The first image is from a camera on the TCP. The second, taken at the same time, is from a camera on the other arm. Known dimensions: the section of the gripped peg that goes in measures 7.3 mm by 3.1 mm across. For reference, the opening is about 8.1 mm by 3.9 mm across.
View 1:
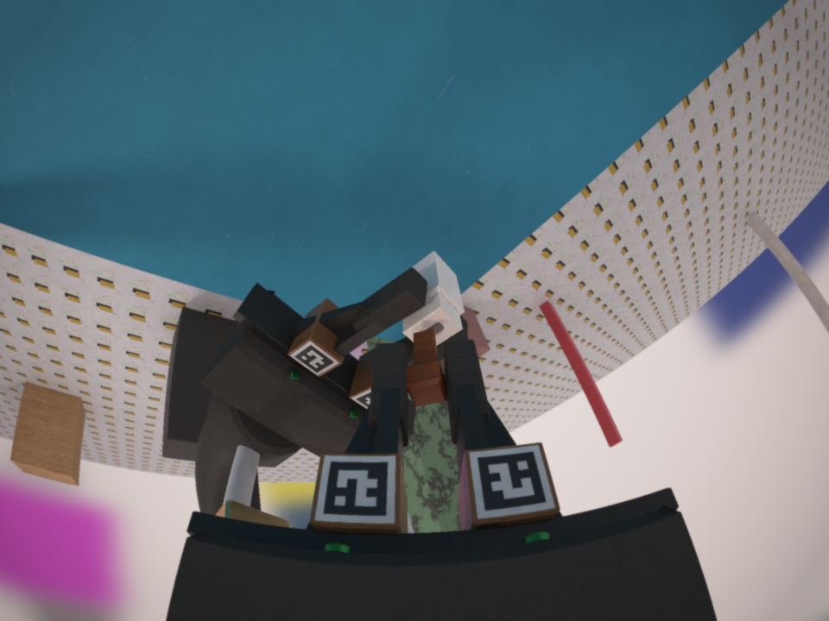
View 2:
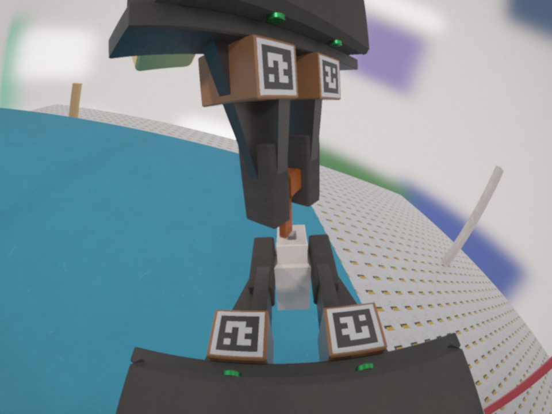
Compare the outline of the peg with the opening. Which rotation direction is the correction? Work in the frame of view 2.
Counterclockwise
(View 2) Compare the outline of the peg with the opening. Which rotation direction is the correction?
Counterclockwise
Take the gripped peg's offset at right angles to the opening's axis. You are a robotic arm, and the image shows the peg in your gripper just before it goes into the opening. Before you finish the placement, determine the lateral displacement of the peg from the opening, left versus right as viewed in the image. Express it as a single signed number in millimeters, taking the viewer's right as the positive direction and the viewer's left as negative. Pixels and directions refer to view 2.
-2 mm
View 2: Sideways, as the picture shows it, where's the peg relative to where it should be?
Too far left
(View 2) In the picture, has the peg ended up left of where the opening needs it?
Yes
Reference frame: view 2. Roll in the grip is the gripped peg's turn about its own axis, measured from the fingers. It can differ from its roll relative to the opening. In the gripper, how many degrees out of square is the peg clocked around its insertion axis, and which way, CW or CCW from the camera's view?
14° CCW
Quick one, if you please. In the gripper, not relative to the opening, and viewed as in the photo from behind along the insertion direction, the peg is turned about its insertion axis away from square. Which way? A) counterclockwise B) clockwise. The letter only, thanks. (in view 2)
A
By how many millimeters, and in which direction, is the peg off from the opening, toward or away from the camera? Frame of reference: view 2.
2 mm toward the camera
